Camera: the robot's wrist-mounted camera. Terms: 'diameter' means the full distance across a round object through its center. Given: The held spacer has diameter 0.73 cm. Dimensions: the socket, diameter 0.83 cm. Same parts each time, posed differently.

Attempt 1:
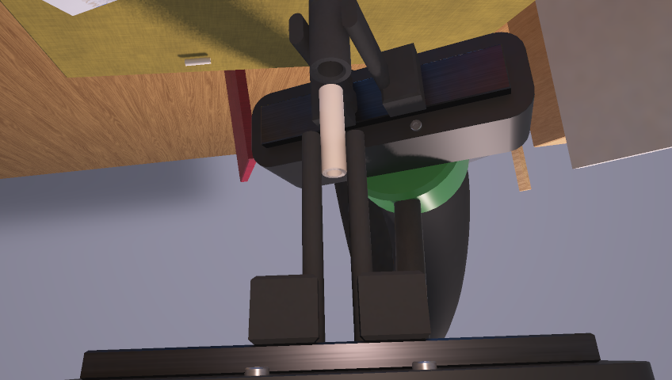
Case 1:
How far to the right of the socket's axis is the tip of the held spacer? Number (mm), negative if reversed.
-0.1
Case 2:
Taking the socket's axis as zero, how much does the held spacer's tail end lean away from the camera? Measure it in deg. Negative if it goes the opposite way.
0.4
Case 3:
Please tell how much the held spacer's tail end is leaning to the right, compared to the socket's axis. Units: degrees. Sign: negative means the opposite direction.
0.5
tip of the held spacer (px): (330, 90)
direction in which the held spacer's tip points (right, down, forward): [-0.04, -0.93, 0.36]

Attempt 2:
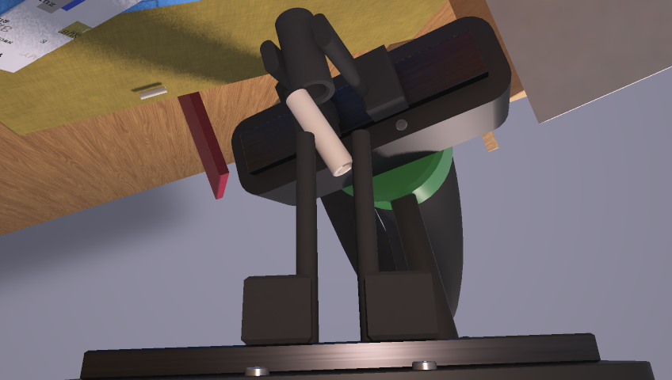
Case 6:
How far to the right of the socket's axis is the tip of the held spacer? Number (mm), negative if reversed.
-5.5
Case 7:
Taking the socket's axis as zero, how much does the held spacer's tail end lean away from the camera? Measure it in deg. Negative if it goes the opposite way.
2.8
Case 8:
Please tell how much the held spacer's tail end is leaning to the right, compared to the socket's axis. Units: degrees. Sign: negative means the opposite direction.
17.2
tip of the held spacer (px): (296, 97)
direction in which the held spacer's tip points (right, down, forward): [-0.52, -0.81, 0.28]

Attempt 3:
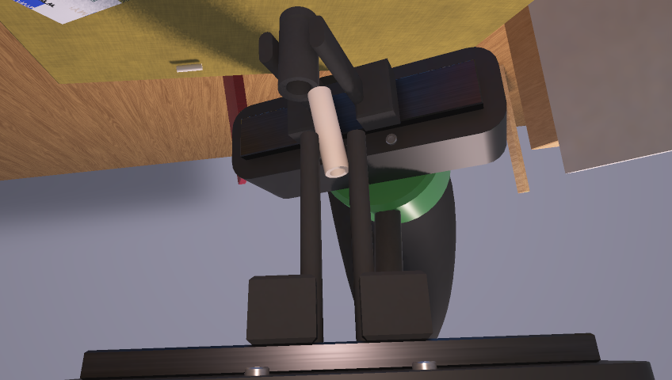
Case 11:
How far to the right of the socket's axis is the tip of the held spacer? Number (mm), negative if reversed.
6.5
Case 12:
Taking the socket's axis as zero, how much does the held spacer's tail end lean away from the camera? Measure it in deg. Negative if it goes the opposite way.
-2.7
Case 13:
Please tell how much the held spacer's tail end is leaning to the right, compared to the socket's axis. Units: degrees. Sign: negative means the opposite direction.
9.7
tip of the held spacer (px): (319, 93)
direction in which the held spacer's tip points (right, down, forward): [-0.20, -0.90, 0.40]

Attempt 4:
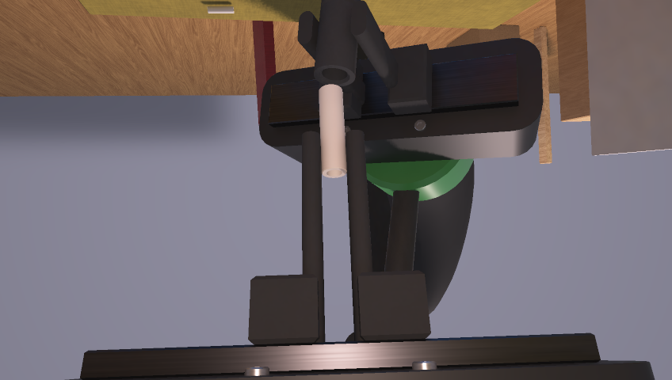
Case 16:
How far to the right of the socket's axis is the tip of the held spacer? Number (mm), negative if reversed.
-0.8
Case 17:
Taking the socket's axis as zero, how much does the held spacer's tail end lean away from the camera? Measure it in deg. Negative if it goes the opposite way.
-7.6
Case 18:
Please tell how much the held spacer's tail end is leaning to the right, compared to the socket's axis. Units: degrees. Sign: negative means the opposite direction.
6.7
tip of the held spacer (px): (330, 91)
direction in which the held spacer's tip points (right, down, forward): [-0.04, -0.93, 0.37]

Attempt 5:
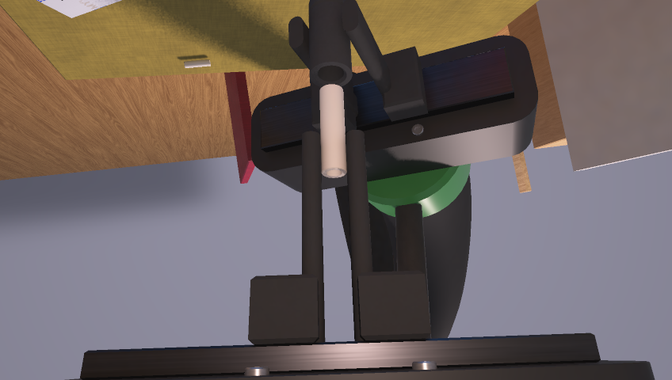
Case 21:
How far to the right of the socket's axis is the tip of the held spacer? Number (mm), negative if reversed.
0.0
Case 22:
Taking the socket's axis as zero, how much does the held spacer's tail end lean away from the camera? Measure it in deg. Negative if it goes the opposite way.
0.0
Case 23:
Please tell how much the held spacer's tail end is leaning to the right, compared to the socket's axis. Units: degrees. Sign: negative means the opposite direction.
0.0
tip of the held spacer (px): (331, 91)
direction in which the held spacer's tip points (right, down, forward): [-0.03, -0.93, 0.37]

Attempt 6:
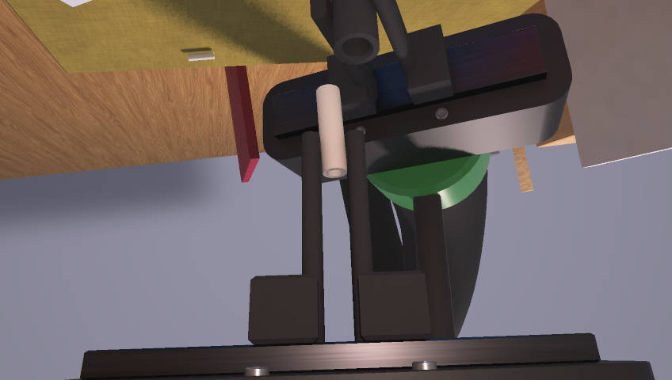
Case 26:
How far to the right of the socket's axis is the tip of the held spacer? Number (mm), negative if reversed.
-9.1
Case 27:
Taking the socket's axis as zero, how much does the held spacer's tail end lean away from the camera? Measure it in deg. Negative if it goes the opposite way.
0.2
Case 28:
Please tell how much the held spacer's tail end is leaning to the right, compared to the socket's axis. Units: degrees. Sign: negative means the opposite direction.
2.8
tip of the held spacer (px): (327, 91)
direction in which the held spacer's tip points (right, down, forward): [-0.08, -0.93, 0.37]

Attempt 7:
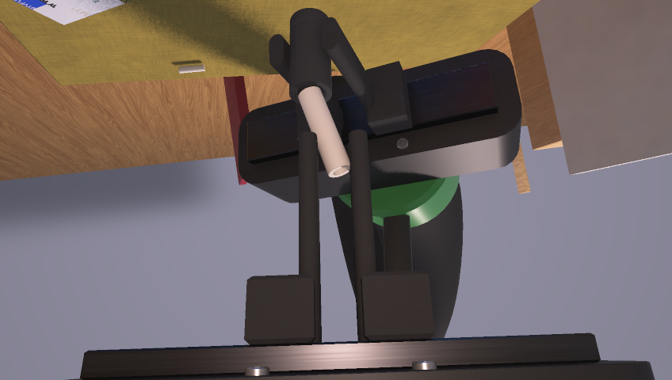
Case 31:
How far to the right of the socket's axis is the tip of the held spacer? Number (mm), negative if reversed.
-0.4
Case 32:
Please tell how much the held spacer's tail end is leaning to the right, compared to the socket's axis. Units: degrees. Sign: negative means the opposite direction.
18.0
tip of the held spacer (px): (309, 94)
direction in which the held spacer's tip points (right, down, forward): [-0.34, -0.88, 0.34]

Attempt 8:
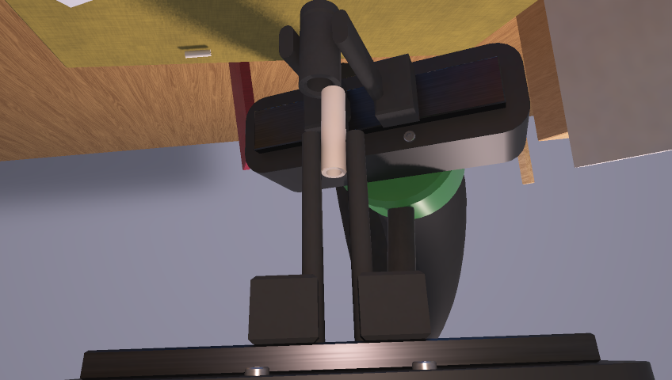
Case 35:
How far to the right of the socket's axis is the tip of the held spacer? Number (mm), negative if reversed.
4.1
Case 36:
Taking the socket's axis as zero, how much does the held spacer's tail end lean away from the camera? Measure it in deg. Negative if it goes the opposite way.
-4.3
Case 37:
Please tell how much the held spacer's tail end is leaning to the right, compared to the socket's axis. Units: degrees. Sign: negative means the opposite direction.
-0.1
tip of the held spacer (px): (333, 93)
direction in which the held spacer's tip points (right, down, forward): [-0.01, -0.91, 0.41]
